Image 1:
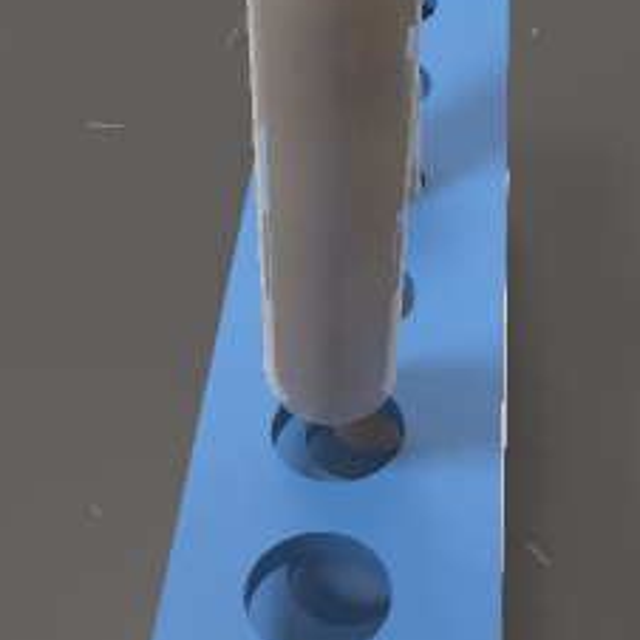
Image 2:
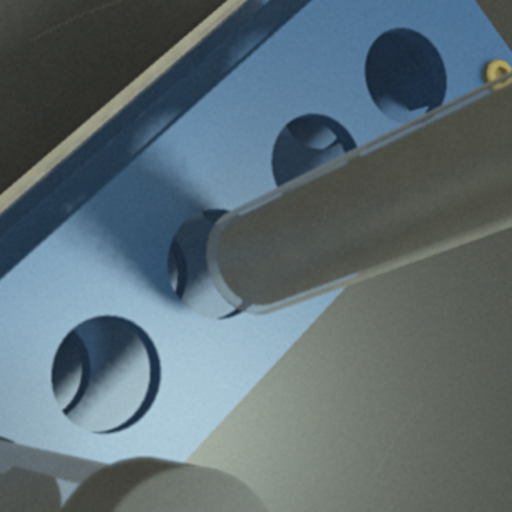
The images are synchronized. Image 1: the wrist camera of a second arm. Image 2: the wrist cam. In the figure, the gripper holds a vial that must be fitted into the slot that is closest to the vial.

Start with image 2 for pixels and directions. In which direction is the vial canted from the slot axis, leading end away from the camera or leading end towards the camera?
towards

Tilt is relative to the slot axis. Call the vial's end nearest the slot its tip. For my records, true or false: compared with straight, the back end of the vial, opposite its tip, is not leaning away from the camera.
False

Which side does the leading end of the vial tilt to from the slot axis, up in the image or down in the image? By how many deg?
9 degrees down

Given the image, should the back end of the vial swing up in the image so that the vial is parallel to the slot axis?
no

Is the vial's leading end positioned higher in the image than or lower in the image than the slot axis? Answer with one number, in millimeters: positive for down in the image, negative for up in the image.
0.4
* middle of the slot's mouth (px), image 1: [338, 429]
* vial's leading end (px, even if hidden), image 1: [331, 372]
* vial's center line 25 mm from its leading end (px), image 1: [332, 232]
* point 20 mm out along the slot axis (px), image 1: [329, 301]
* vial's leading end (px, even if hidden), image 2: [249, 262]
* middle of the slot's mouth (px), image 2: [218, 263]
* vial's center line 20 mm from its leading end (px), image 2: [338, 224]
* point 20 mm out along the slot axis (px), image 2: [289, 254]
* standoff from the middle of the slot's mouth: 9.1 mm
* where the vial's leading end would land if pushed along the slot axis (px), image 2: [219, 266]
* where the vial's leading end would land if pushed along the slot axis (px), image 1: [335, 427]
